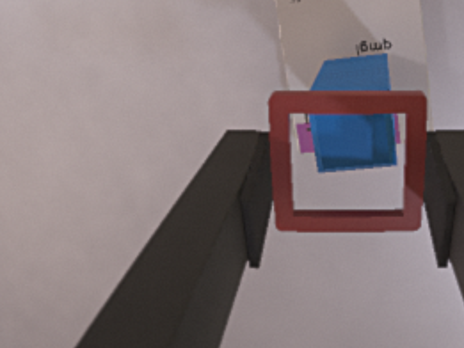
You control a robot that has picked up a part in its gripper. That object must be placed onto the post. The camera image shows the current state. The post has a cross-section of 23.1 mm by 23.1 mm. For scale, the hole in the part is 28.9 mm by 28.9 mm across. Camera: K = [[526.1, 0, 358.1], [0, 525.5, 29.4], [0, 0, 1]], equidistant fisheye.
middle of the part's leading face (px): [348, 161]
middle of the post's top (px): [352, 135]
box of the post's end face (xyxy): [313, 98, 390, 169]
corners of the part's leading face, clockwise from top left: [269, 89], [425, 89], [419, 223], [277, 223]
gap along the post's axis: 12.5 mm
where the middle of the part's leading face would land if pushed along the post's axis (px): [350, 143]
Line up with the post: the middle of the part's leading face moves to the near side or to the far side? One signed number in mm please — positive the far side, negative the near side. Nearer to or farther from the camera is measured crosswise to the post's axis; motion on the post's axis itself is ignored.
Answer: -2.7
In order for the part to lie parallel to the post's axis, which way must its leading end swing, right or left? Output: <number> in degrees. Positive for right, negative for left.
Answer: 4
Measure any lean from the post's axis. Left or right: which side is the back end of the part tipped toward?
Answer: Right
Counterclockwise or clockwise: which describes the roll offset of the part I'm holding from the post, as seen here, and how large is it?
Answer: Clockwise, 7°.
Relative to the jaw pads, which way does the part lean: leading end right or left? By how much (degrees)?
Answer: 0°
